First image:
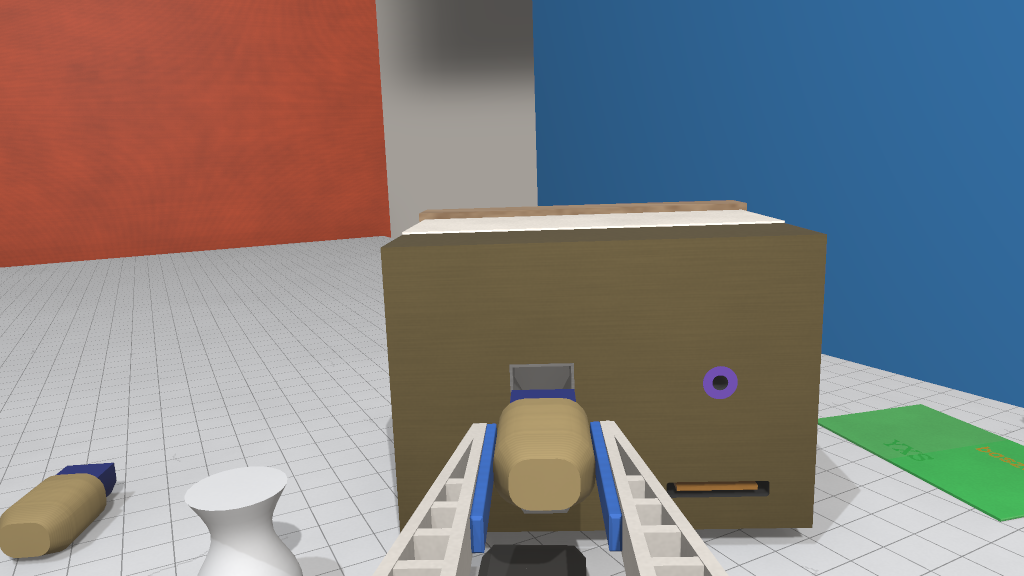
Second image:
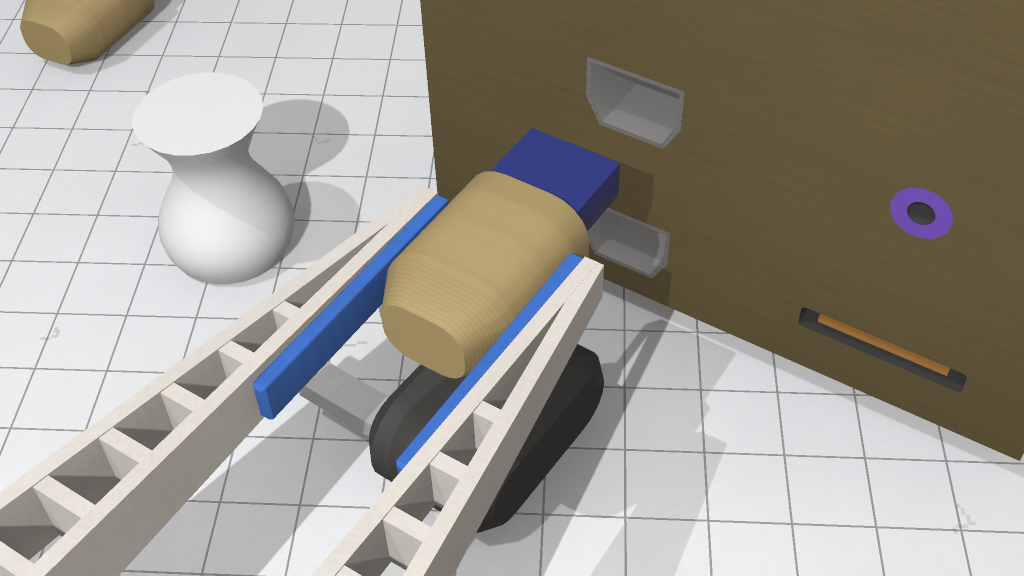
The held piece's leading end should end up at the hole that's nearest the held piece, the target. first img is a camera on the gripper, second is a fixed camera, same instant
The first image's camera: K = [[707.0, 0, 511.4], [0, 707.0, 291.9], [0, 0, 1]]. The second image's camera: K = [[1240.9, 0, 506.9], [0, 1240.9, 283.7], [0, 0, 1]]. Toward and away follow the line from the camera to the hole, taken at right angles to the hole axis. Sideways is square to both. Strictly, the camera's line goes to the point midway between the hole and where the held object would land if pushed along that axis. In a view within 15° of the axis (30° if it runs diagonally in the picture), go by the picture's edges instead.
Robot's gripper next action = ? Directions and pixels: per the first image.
It's lined up and straight, so guide it straight in.
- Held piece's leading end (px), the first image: (543, 410)
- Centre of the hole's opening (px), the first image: (542, 386)
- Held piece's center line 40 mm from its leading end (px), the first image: (544, 484)
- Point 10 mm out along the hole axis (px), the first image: (542, 398)
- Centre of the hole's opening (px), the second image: (633, 105)
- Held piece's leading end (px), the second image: (575, 170)
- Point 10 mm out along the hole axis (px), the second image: (602, 140)
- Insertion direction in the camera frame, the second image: [0.54, -0.63, 0.56]
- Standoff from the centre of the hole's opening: 18.3 mm
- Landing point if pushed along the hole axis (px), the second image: (633, 105)
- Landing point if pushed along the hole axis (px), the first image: (542, 386)
